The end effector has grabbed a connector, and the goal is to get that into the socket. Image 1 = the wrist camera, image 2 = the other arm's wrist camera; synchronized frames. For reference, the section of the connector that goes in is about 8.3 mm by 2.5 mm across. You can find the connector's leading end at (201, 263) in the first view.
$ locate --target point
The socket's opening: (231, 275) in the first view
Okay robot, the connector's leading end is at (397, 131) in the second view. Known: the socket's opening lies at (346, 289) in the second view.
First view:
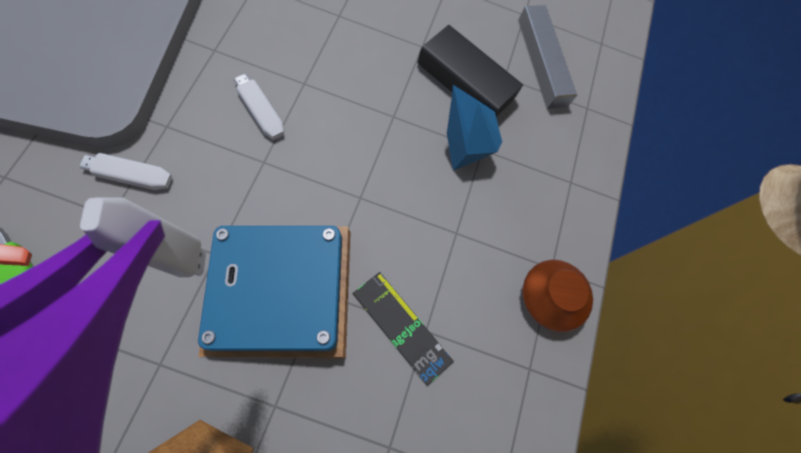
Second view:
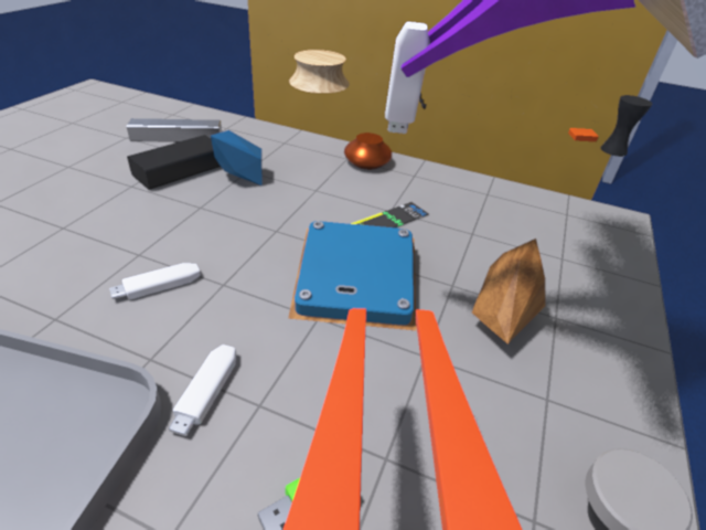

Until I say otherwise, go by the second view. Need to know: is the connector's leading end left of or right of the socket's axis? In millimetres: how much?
right, 15.7 mm

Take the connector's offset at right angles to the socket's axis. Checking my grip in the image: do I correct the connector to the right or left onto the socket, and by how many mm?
Left, 15.7 mm

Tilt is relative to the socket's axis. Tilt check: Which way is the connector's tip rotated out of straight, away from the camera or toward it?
The tip is rotated 7° away from the camera.

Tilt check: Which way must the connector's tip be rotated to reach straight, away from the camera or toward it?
The tip must be rotated 7° toward the camera.

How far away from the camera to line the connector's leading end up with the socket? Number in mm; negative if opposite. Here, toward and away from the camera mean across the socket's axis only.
-21.6

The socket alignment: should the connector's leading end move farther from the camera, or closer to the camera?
closer

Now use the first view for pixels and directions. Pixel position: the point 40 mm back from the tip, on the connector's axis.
(108, 221)

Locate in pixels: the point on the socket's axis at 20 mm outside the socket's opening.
(216, 264)

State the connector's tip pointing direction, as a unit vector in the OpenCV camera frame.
[0.12, 0.31, 0.94]

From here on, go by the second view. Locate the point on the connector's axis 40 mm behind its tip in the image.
(413, 40)

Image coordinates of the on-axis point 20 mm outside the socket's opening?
(348, 263)

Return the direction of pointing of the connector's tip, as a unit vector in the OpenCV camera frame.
[-0.07, 0.59, 0.81]

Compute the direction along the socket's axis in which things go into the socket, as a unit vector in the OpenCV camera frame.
[-0.06, 0.68, 0.73]

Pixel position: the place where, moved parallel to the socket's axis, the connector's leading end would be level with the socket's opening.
(378, 263)

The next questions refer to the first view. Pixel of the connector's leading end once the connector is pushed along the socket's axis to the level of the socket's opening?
(271, 308)
